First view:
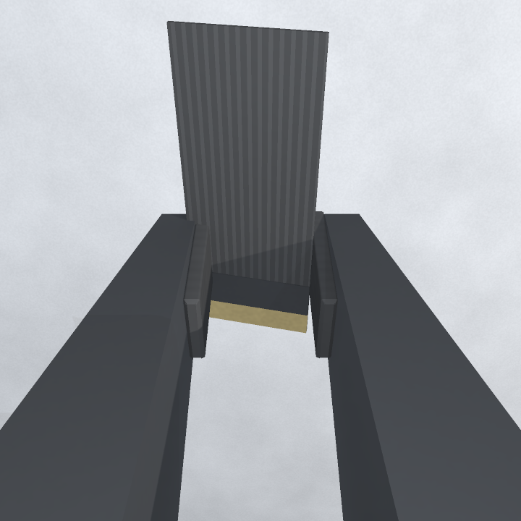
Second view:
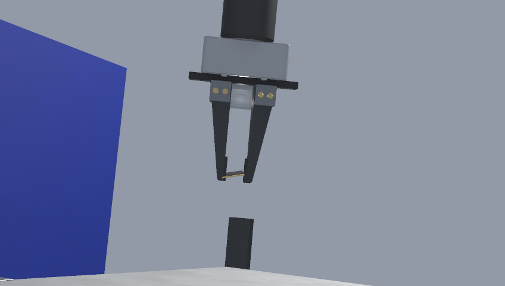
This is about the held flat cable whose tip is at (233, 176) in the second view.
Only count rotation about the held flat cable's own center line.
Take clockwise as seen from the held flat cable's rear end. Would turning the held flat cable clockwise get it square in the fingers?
no
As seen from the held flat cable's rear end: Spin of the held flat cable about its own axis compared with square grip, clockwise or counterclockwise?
clockwise
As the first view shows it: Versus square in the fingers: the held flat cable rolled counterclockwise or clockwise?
clockwise
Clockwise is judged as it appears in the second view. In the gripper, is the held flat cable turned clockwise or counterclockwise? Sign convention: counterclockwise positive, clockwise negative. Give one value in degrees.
12.9
